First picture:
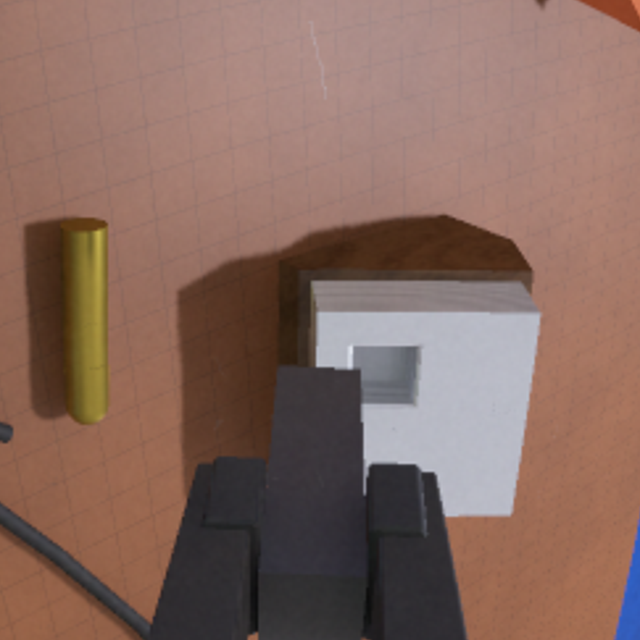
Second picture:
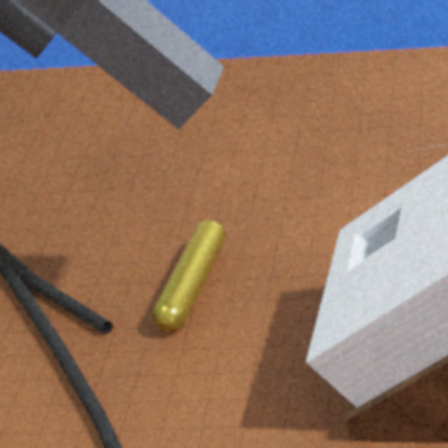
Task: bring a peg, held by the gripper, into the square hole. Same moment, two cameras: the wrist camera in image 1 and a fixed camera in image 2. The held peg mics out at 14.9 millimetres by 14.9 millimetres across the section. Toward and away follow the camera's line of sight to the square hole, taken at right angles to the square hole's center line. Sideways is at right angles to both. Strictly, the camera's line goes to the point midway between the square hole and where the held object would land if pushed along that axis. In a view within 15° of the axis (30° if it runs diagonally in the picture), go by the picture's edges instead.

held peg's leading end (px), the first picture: (317, 402)
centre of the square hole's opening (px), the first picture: (384, 377)
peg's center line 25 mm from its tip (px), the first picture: (315, 481)
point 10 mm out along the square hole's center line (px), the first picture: (389, 397)
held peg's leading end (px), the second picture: (201, 98)
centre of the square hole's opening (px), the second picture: (375, 235)
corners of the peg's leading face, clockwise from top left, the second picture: (223, 66), (212, 94), (178, 130), (190, 101)
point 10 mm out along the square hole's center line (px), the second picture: (349, 210)
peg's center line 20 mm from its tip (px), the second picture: (138, 46)
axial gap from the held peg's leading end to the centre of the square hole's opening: 50.8 mm
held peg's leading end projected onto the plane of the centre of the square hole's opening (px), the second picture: (331, 228)
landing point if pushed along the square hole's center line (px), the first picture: (299, 292)

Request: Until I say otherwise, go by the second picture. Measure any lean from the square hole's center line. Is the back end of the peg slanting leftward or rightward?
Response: It slants leftward.

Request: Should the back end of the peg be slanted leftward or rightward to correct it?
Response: It should be slanted rightward.

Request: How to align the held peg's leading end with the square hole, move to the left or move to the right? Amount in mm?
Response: right, 6.9 mm

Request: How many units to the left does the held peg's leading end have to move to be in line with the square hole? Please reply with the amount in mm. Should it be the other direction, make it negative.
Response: -6.9

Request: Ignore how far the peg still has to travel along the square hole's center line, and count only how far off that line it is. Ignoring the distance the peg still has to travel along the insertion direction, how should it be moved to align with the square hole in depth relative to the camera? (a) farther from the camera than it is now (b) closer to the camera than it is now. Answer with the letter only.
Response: b

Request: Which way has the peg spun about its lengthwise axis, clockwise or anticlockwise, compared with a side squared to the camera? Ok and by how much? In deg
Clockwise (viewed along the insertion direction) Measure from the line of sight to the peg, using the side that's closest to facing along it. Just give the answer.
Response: clockwise, 32°
